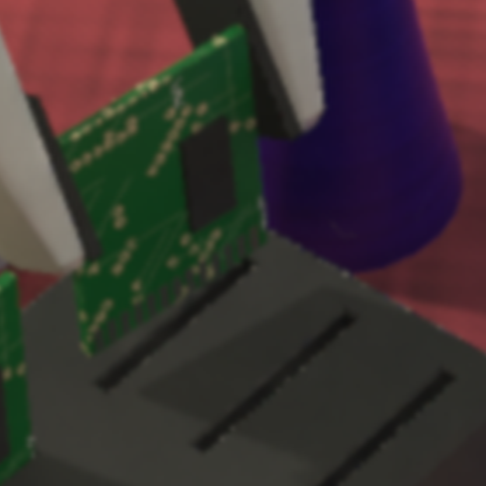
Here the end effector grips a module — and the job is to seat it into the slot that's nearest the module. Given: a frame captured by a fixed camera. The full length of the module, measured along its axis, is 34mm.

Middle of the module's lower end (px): (176, 297)
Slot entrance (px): (177, 321)
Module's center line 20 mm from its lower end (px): (161, 174)
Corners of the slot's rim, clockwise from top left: (94, 383), (246, 254), (258, 261), (106, 390)
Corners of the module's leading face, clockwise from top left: (82, 351), (259, 236), (267, 243), (91, 358)
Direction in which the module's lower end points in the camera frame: [0.11, 0.79, 0.60]
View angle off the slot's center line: 45°
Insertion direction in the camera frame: [0.07, 0.80, 0.60]
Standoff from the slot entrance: 4 mm
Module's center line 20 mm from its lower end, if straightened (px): (168, 173)
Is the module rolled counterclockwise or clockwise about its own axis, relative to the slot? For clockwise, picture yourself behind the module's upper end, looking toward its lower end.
Clockwise
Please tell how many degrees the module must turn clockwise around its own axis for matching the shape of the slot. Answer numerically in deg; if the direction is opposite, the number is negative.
-9
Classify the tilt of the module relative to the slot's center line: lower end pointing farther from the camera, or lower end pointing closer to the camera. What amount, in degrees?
0°
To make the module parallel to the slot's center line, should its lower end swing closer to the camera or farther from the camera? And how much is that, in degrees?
0°
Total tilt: 2°
